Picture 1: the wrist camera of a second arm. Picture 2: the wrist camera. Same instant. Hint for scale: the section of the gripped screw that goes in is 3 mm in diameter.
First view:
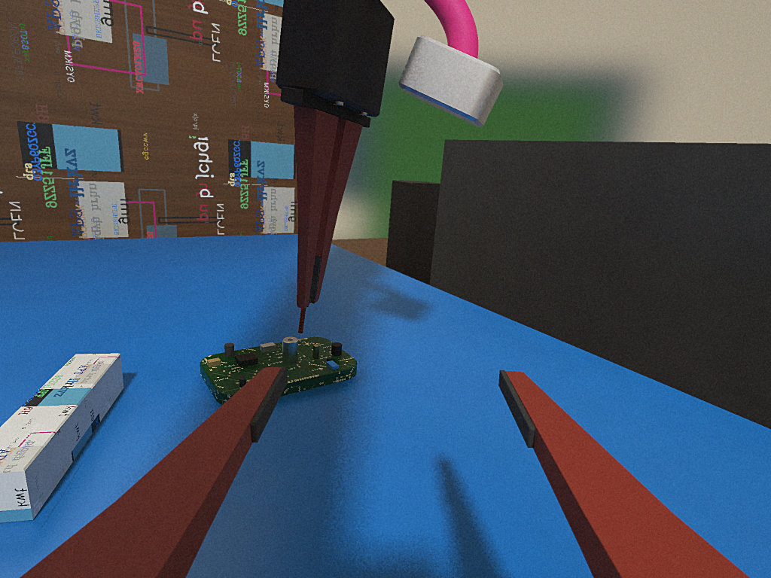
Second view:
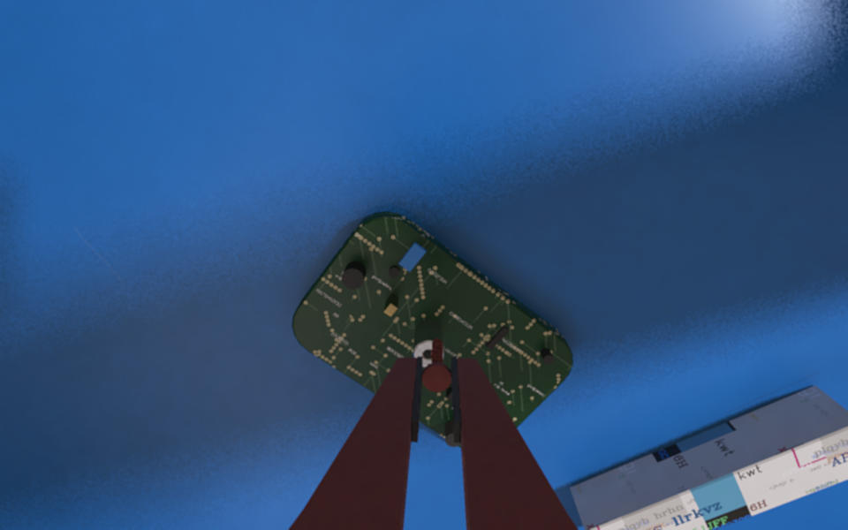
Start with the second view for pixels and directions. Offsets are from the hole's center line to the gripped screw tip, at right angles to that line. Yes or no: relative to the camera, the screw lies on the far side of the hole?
No
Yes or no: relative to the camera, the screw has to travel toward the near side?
No
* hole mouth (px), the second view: (428, 355)
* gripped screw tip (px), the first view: (300, 332)
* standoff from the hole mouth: 6.9 mm
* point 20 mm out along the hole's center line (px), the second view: (429, 394)
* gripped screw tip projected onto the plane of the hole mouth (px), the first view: (300, 343)
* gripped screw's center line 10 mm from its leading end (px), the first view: (302, 316)
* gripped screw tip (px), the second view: (437, 343)
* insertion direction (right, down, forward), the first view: [-0.07, 0.96, 0.27]
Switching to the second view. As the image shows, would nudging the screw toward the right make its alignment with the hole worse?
Yes
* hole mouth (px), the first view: (290, 339)
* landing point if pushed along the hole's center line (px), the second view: (436, 331)
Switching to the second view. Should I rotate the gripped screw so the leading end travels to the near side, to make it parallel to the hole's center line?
yes
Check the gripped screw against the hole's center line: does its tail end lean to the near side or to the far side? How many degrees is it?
5 deg to the near side
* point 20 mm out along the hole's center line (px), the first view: (290, 308)
